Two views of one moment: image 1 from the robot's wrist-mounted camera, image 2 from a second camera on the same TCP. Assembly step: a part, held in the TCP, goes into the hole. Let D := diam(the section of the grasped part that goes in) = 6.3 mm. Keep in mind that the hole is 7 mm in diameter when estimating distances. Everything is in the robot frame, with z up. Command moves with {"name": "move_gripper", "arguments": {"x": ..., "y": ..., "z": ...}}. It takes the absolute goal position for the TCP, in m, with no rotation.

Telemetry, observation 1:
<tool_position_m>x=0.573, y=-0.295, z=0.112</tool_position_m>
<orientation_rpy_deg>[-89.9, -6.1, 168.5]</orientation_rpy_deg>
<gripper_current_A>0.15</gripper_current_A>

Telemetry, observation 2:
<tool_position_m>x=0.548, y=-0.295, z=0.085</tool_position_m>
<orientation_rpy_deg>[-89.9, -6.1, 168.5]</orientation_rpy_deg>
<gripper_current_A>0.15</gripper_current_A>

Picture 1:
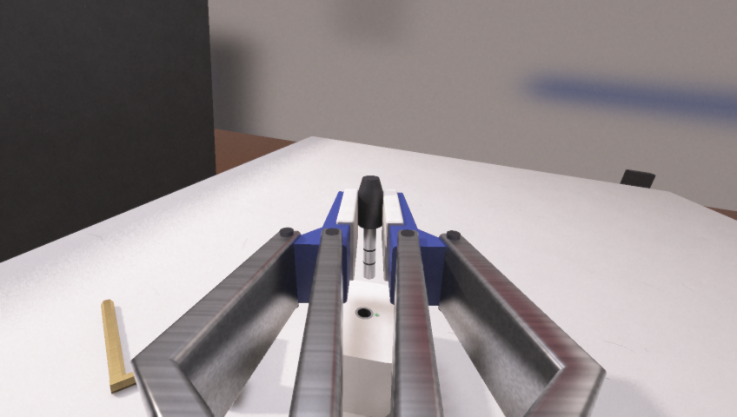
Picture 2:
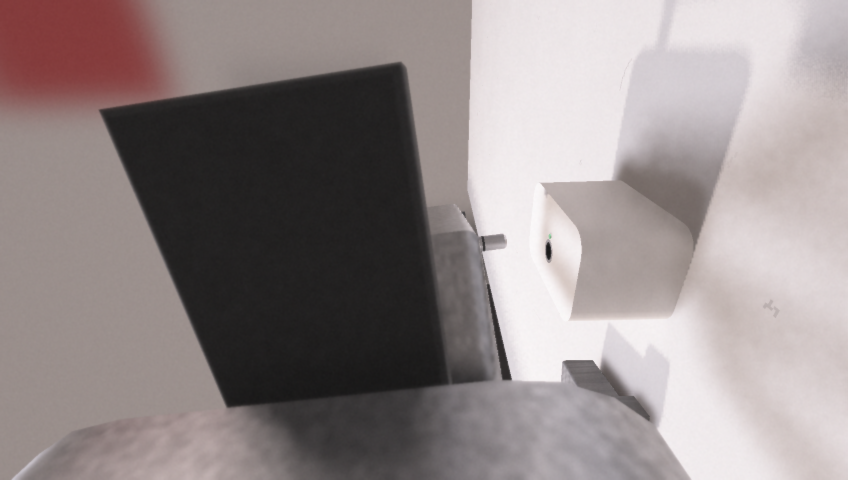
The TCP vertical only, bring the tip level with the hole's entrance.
{"name": "move_gripper", "arguments": {"x": 0.548, "y": -0.295, "z": 0.071}}
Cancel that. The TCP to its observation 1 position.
{"name": "move_gripper", "arguments": {"x": 0.573, "y": -0.295, "z": 0.112}}
